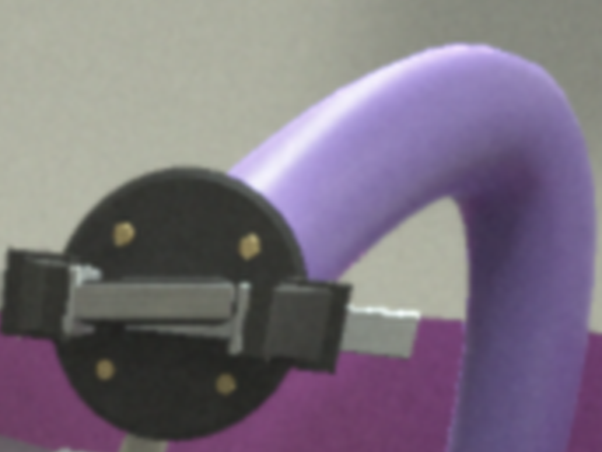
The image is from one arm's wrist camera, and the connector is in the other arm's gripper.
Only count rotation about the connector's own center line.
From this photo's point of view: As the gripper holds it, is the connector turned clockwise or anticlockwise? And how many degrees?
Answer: Anticlockwise, 6°
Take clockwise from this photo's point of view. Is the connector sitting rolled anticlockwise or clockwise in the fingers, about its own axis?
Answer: Anticlockwise
